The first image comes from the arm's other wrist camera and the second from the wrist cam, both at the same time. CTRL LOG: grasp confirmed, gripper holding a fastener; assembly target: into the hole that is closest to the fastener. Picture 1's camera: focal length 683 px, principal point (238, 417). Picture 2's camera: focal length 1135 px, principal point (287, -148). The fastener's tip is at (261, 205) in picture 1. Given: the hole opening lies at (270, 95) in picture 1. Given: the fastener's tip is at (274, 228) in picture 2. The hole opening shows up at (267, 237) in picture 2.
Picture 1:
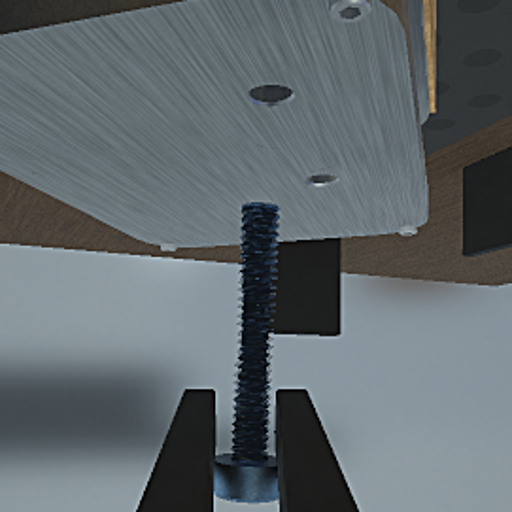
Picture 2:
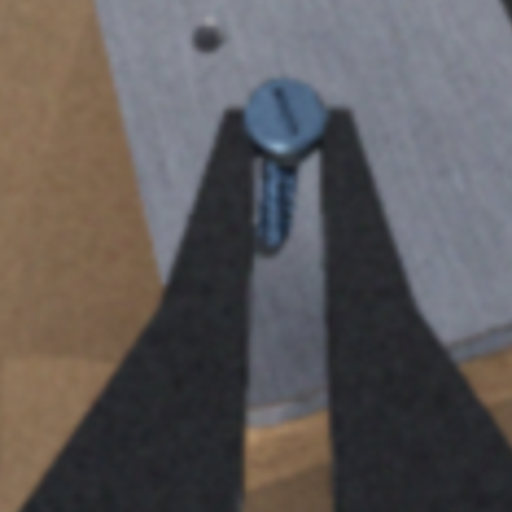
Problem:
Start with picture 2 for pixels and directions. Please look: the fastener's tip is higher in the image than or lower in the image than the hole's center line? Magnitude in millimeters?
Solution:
Lower, 3.1 mm
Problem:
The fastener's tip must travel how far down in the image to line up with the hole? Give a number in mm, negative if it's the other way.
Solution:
-3.1
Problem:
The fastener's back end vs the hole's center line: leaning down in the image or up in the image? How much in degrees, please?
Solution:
Up, 5.6 degrees
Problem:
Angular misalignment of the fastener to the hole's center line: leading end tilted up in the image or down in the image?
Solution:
Down
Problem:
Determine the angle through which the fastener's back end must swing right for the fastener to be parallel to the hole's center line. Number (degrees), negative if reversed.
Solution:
-2.5
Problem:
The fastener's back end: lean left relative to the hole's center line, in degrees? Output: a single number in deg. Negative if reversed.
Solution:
-2.5
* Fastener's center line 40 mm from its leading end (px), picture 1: (248, 472)
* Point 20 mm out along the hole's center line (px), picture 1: (270, 229)
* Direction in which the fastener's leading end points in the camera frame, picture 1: [0.04, -0.99, -0.13]
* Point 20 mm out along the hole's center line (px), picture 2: (265, 205)
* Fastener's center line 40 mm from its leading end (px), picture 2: (284, 122)
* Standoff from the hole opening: 17.3 mm
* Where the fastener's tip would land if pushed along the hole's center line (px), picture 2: (275, 254)
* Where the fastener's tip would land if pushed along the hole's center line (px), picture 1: (261, 86)
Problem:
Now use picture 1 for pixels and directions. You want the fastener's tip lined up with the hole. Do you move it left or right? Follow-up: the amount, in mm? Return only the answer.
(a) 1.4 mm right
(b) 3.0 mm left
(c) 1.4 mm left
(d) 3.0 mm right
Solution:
a
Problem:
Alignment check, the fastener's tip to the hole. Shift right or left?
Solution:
Right
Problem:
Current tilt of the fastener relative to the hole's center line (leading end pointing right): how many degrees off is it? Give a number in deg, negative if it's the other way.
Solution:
2.7
